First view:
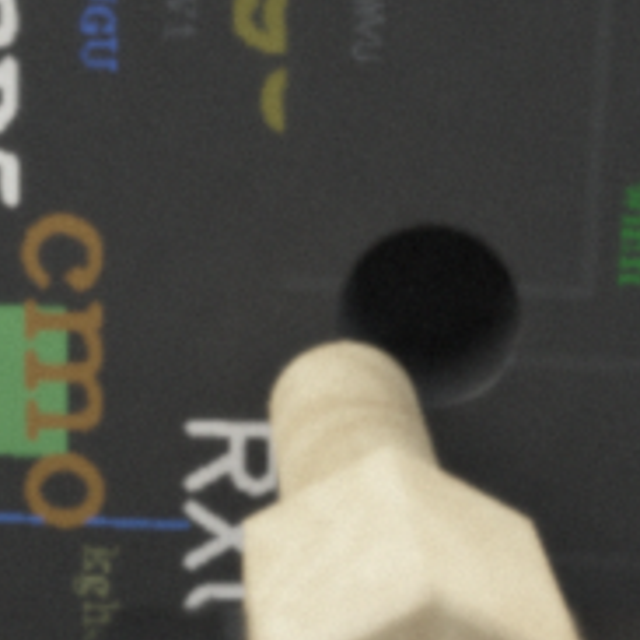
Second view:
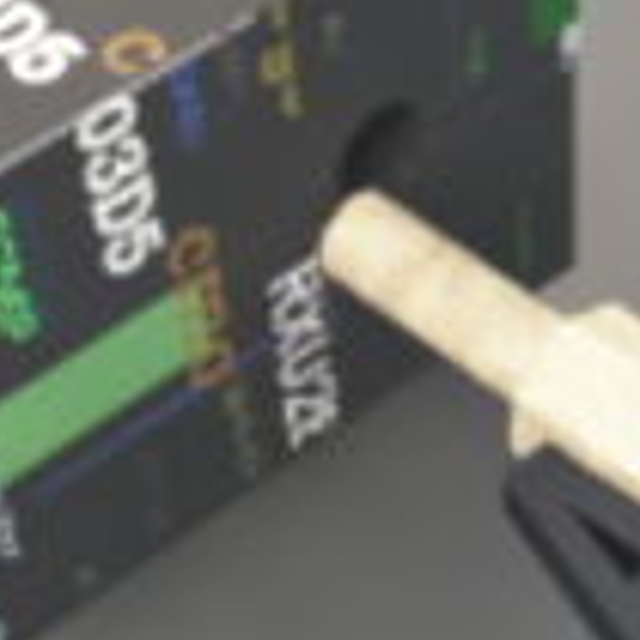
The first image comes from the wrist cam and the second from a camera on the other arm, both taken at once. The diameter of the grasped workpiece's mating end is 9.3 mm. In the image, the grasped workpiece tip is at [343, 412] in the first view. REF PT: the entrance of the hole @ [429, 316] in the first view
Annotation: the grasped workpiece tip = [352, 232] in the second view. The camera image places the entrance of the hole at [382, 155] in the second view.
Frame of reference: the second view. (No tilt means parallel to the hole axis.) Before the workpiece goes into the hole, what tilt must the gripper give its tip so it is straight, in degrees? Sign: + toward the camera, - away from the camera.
-8°
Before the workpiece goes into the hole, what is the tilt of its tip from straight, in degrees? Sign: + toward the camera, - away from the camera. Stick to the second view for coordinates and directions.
+8°
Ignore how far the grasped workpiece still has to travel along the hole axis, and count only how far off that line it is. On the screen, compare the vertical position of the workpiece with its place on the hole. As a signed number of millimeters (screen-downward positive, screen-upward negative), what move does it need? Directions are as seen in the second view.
-8 mm
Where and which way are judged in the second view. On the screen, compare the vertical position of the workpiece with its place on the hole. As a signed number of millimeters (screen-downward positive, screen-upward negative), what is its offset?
+8 mm
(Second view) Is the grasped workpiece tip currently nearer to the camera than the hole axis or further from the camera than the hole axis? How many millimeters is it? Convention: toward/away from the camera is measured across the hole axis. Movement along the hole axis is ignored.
3 mm further
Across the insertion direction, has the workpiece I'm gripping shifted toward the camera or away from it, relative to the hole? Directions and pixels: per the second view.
It has shifted away from the camera.
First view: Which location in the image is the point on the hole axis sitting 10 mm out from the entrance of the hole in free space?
[428, 355]
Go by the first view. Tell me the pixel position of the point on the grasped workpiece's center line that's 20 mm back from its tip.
[372, 542]
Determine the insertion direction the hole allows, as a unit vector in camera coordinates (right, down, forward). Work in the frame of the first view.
[0.09, -0.28, 0.96]
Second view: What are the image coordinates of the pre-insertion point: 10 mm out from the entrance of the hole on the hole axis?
[451, 208]
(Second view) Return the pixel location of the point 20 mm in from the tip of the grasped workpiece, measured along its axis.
[507, 338]
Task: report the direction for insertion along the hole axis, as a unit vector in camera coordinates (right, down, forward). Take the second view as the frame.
[-0.69, -0.60, 0.40]
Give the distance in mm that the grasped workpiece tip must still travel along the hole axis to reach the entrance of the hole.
1 mm
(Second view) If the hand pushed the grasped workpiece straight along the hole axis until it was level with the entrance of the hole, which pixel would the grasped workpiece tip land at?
[346, 227]
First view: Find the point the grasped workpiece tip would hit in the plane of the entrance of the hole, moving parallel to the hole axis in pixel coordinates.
[343, 408]
